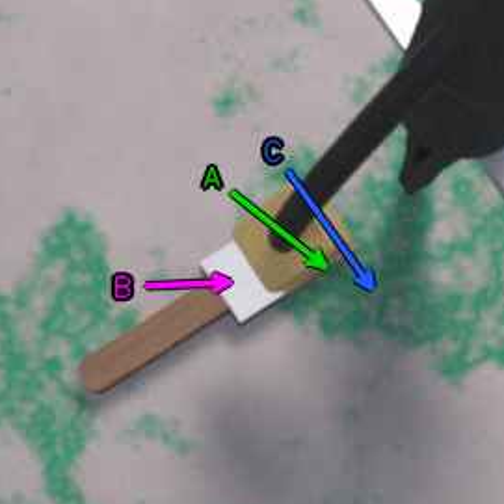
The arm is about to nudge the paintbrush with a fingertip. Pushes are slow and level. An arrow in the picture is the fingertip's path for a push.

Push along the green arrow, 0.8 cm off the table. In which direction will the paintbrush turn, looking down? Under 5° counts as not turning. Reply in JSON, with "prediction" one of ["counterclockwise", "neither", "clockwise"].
{"prediction": "clockwise"}

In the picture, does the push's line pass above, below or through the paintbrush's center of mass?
Above it

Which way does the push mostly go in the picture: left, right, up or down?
right
